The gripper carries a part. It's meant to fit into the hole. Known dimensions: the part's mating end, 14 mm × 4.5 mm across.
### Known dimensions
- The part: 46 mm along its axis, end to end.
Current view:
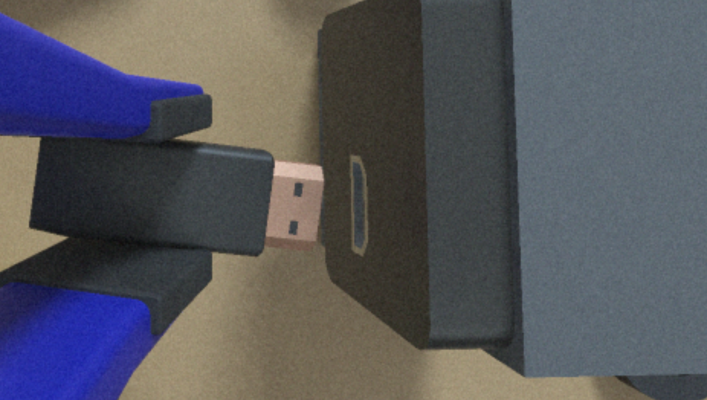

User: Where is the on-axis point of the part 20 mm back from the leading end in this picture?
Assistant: [197, 195]
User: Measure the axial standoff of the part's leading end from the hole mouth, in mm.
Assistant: 9
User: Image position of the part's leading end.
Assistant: [316, 208]
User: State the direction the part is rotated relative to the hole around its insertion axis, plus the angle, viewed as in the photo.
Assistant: clockwise, 3°
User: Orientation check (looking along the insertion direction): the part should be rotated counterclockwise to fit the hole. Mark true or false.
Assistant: True
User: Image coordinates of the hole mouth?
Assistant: [359, 205]
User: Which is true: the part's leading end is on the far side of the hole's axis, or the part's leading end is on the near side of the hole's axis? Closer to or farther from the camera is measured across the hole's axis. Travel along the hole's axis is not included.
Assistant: Near side
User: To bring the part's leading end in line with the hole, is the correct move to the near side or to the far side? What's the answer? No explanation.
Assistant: Far side
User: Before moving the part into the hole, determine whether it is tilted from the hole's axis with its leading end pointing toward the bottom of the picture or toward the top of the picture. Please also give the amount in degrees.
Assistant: 7° down
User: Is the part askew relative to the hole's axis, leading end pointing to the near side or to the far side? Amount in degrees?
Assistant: 5° to the far side
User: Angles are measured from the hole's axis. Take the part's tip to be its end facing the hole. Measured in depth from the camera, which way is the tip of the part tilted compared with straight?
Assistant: Away from the camera
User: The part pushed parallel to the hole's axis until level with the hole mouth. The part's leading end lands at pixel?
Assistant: [369, 207]
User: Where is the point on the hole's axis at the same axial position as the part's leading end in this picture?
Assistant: [307, 206]
